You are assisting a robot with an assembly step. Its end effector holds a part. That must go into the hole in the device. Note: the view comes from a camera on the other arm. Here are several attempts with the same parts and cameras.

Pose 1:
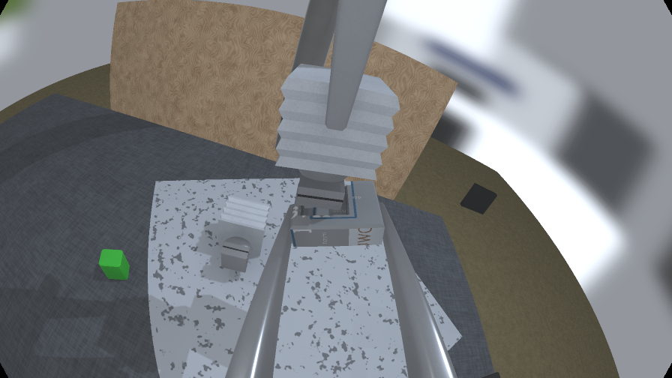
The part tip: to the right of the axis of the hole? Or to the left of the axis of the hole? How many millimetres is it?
left, 2.7 mm
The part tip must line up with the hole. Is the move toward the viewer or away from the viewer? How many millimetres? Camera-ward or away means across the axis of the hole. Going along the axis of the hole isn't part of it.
away, 0.3 mm
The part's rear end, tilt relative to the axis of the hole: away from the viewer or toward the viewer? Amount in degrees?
toward, 3°
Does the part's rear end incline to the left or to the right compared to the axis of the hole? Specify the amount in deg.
right, 11°
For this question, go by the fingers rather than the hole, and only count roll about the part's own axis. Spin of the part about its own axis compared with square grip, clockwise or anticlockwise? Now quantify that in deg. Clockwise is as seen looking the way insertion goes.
0°
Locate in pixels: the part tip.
(319, 194)
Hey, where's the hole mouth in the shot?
(324, 198)
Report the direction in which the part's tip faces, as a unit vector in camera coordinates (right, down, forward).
[-0.18, 0.78, 0.60]
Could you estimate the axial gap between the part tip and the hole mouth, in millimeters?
3.9 mm

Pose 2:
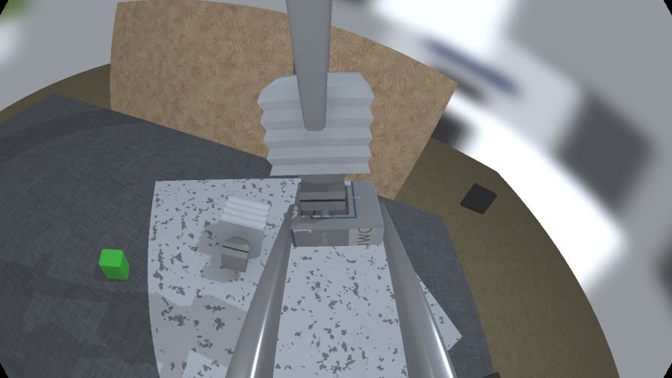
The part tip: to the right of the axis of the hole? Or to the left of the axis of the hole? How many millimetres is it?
0.0 mm
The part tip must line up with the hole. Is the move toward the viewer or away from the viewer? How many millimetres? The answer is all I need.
0.0 mm
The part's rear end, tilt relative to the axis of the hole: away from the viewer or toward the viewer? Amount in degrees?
0°
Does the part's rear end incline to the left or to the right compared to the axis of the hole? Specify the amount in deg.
0°
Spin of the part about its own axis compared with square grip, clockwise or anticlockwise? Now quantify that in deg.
0°
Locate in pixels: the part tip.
(323, 197)
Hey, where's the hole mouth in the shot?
(324, 198)
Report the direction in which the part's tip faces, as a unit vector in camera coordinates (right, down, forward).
[0.02, 0.81, 0.59]
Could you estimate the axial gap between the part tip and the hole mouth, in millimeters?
1.1 mm

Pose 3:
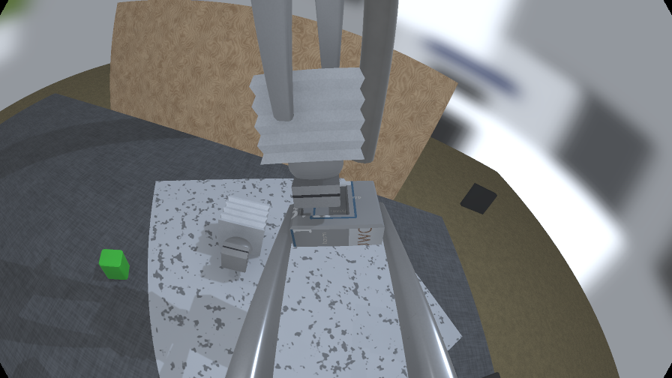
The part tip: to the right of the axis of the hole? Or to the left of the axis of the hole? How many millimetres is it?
left, 3.4 mm
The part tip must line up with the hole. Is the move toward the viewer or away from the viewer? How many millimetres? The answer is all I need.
away, 4.6 mm
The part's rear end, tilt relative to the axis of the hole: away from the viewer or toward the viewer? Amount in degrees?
away, 7°
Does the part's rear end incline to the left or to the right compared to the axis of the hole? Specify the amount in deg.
0°
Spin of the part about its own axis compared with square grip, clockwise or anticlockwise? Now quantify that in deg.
anticlockwise, 22°
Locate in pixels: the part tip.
(318, 196)
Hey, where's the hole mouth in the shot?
(324, 198)
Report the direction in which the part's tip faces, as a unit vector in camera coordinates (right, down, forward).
[0.03, 0.88, 0.48]
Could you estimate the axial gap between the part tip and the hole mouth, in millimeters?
5.8 mm

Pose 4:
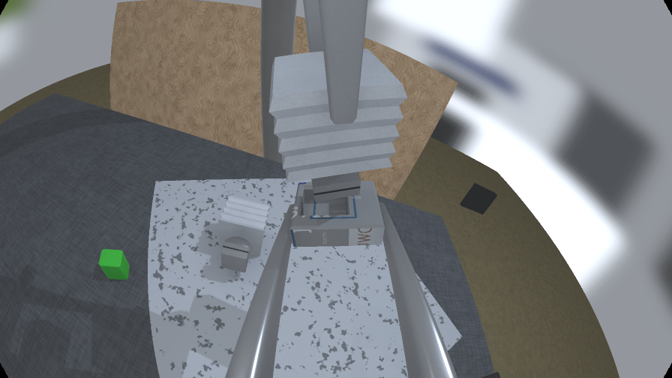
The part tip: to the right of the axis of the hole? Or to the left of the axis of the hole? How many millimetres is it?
right, 6.1 mm
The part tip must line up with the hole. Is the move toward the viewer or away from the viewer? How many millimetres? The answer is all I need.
toward, 0.6 mm
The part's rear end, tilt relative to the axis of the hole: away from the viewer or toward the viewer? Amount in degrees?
toward, 16°
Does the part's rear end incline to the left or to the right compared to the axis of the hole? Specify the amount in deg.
0°
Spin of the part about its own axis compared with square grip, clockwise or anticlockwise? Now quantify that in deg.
0°
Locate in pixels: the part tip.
(333, 182)
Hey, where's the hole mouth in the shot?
(324, 198)
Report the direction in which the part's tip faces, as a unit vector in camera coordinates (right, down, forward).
[0.01, 0.62, 0.79]
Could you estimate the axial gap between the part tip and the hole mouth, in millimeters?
11.7 mm

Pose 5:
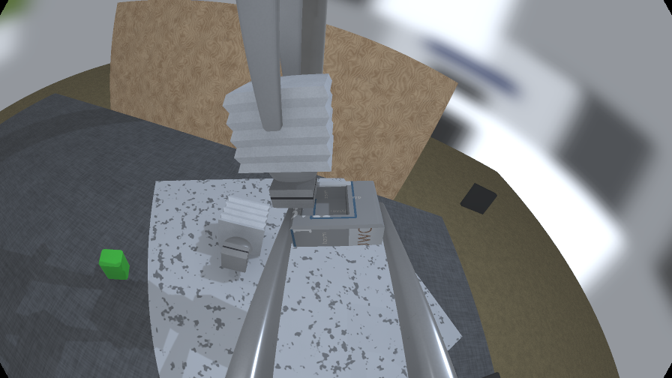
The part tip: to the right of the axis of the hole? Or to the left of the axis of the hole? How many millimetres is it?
left, 17.1 mm
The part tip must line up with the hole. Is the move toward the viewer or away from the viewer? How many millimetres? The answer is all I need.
toward, 5.7 mm
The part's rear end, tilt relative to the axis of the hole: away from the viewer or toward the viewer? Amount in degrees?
away, 1°
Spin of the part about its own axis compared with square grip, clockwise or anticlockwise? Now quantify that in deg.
anticlockwise, 1°
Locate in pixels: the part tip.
(296, 195)
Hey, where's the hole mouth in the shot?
(324, 198)
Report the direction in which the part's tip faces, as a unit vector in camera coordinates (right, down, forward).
[0.02, 0.81, 0.58]
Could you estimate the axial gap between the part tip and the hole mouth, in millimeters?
0.3 mm

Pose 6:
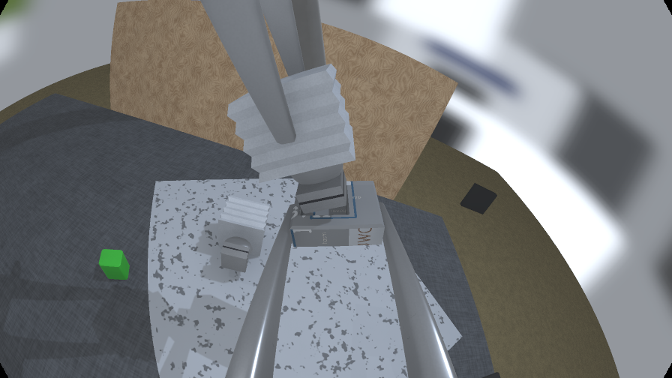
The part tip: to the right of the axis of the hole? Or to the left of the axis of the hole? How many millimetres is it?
right, 1.6 mm
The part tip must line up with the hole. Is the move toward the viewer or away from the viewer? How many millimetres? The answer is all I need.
away, 3.4 mm
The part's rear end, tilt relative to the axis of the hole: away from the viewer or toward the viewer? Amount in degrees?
away, 3°
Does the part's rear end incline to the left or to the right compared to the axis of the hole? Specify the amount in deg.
left, 14°
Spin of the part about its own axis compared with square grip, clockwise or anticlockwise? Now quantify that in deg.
anticlockwise, 2°
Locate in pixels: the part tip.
(326, 197)
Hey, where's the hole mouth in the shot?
(324, 198)
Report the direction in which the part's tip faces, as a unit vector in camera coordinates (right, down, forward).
[0.26, 0.80, 0.54]
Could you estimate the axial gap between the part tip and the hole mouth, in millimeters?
3.9 mm

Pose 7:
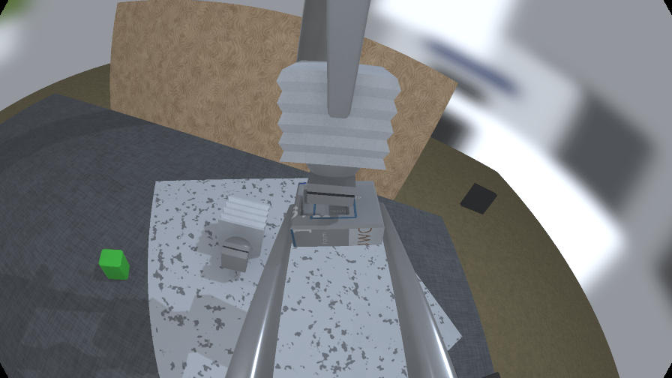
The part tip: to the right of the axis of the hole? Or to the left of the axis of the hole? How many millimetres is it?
right, 4.5 mm
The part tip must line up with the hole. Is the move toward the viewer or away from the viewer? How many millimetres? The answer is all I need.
away, 3.4 mm
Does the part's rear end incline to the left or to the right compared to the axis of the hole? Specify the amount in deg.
right, 5°
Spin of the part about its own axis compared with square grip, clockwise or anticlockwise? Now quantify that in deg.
clockwise, 3°
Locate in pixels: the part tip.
(331, 192)
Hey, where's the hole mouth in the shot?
(324, 198)
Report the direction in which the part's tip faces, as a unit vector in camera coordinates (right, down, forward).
[-0.07, 0.81, 0.59]
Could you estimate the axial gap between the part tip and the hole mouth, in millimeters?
7.6 mm

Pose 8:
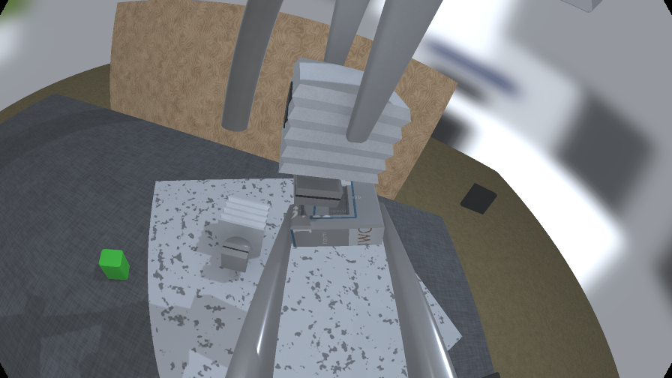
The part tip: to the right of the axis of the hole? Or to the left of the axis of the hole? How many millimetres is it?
left, 5.8 mm
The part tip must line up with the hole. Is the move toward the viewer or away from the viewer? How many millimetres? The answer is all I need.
toward, 0.8 mm
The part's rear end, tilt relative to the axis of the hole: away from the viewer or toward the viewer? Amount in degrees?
toward, 9°
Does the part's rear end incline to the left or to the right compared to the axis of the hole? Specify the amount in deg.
right, 16°
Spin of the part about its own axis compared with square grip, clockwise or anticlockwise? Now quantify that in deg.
clockwise, 8°
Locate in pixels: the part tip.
(313, 190)
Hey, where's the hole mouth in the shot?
(324, 198)
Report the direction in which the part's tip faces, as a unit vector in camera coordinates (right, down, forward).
[-0.27, 0.69, 0.67]
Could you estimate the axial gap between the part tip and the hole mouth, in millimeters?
6.1 mm
